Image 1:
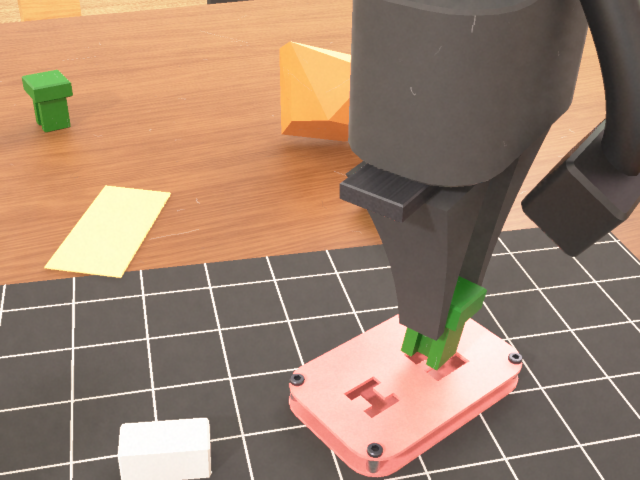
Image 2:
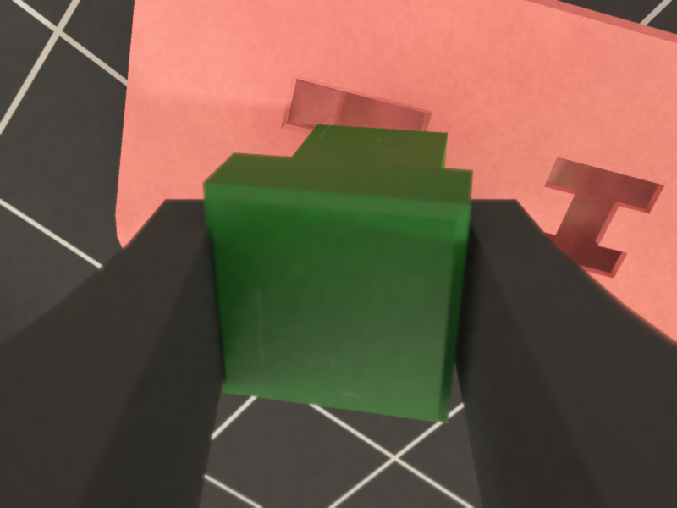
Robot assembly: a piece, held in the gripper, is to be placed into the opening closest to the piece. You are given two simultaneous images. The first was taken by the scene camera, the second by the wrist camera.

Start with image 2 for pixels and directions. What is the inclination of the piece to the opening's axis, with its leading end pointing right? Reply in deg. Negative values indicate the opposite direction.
9
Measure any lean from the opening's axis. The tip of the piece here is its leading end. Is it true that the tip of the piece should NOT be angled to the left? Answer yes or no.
no
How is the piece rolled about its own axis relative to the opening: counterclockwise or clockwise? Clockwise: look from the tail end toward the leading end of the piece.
counterclockwise
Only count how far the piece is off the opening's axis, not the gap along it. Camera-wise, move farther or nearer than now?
Nearer
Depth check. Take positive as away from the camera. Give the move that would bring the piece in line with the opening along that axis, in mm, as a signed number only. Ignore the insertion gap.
-1.8
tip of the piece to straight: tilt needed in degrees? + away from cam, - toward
-2°
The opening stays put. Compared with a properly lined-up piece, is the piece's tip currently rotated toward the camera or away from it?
The tip is rotated 2° away from the camera.
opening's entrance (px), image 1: [436, 358]
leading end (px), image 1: [428, 353]
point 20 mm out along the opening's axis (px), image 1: [443, 319]
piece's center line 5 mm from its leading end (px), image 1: [431, 343]
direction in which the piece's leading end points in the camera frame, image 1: [-0.16, 0.86, 0.48]
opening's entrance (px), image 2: [345, 158]
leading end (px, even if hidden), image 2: [380, 187]
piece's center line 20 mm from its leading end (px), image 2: [353, 256]
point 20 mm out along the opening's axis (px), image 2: [337, 226]
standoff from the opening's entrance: 4.9 mm
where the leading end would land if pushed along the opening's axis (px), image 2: [380, 172]
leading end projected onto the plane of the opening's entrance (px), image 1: [426, 362]
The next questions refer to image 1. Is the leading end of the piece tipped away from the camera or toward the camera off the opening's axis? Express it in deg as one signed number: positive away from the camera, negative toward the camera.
-7
